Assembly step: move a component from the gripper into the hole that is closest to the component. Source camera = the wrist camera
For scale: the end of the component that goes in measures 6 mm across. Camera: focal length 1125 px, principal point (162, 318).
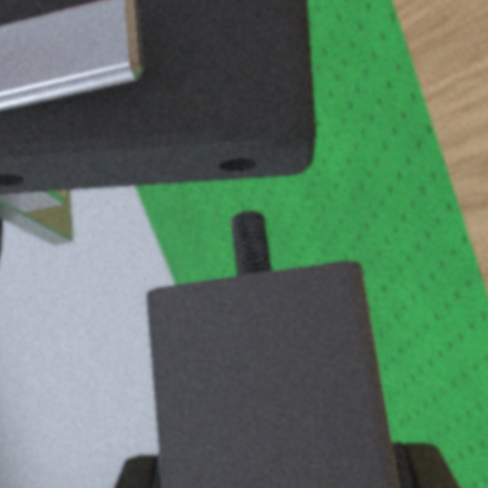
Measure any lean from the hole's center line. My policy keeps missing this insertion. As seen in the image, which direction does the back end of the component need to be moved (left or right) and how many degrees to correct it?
Left, 3 degrees
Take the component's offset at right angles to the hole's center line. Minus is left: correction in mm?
-1.1 mm
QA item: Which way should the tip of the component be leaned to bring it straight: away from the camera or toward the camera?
The tip should be leaned 16° toward the camera.
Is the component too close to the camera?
Yes.
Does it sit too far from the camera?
No.
